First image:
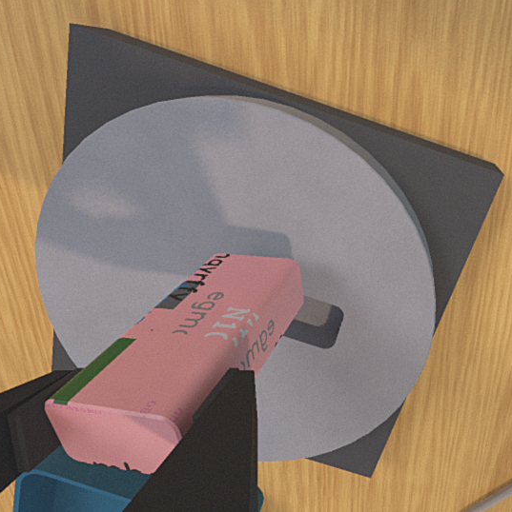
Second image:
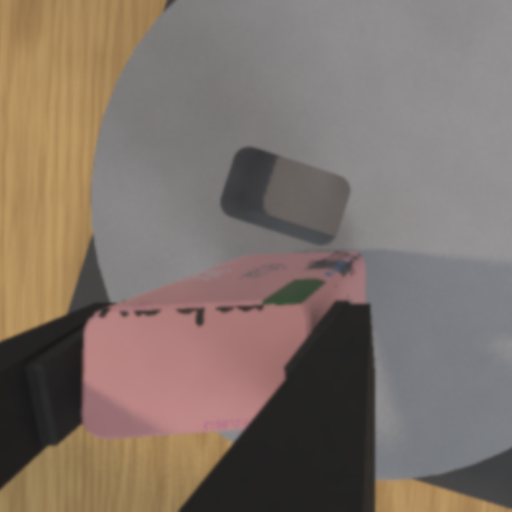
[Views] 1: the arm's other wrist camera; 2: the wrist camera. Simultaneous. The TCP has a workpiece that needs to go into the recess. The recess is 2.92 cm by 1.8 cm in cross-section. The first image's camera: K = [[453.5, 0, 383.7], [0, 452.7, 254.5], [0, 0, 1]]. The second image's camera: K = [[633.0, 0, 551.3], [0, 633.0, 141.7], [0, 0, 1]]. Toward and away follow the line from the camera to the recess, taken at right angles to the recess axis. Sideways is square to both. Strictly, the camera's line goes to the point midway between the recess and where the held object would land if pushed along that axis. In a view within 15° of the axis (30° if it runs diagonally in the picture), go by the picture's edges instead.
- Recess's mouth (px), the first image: (298, 317)
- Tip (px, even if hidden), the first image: (258, 279)
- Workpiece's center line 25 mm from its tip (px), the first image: (215, 329)
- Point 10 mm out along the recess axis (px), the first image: (291, 333)
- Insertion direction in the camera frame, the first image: [0.07, -0.37, 0.93]
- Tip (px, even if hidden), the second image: (301, 290)
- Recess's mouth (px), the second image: (285, 196)
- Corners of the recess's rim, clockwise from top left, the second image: (238, 142), (354, 180), (331, 249), (215, 212)
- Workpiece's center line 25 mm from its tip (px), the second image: (271, 313)
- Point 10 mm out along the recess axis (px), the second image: (268, 201)
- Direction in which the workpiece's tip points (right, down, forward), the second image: [-0.17, 0.06, 0.98]
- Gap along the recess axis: 12.2 mm
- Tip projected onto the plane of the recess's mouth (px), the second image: (319, 276)
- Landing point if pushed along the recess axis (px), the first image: (270, 264)
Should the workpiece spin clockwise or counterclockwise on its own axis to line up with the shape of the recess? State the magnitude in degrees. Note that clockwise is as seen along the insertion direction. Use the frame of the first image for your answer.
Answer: 19° clockwise
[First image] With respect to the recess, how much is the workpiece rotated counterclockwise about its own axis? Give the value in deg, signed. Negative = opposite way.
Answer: 19
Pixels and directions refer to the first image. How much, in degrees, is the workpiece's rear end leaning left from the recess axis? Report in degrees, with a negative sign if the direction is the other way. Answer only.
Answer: 3
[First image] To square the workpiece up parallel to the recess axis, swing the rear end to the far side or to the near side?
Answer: Near side
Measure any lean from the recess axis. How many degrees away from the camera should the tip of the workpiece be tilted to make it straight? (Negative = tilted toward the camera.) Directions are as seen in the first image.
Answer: 9°
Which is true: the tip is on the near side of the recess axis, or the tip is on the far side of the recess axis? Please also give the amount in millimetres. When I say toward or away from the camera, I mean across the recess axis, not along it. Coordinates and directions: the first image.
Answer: 12.5 mm to the near side
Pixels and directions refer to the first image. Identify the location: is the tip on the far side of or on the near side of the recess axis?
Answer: Near side
